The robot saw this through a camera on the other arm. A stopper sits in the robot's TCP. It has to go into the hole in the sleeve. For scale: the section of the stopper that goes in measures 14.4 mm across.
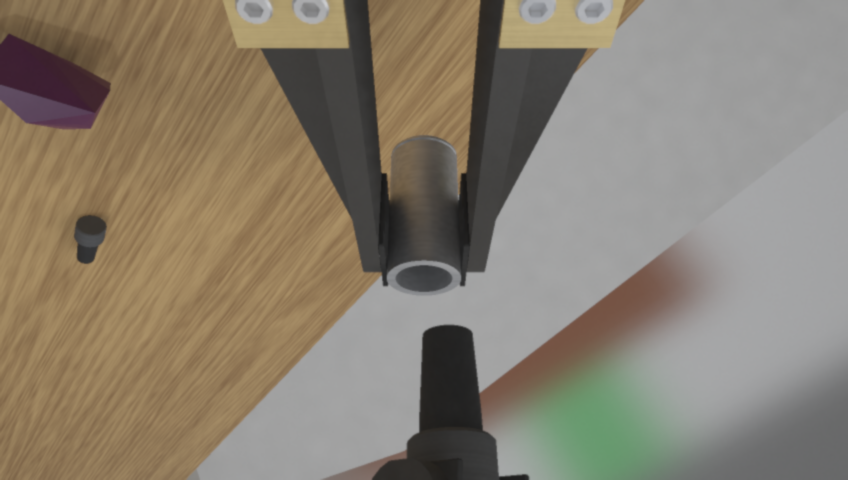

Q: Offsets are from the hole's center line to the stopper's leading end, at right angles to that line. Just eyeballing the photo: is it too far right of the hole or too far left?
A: It's too far right.
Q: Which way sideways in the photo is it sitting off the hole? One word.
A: right
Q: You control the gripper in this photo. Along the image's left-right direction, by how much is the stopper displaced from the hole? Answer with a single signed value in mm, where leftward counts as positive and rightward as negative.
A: -5.9 mm
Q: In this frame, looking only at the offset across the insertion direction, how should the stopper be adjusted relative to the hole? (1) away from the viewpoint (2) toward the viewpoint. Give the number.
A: 1
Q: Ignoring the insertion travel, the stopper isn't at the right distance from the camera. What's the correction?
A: Move it farther from the camera.
